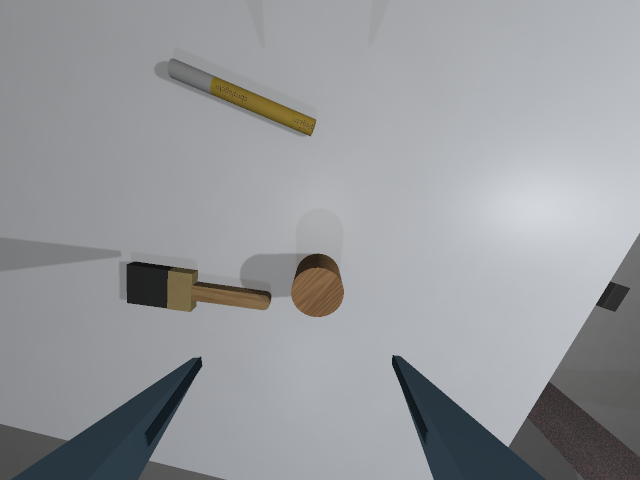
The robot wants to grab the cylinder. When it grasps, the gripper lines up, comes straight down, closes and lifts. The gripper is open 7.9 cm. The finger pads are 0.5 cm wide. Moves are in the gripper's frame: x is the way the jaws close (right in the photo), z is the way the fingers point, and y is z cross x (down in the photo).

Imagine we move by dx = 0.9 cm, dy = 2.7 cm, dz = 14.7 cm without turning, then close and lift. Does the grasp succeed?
Yes

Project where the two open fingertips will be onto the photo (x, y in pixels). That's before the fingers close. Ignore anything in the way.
[281, 285] and [357, 284]

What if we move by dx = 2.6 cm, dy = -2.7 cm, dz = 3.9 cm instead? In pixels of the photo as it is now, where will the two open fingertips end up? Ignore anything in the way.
[276, 268] and [419, 266]
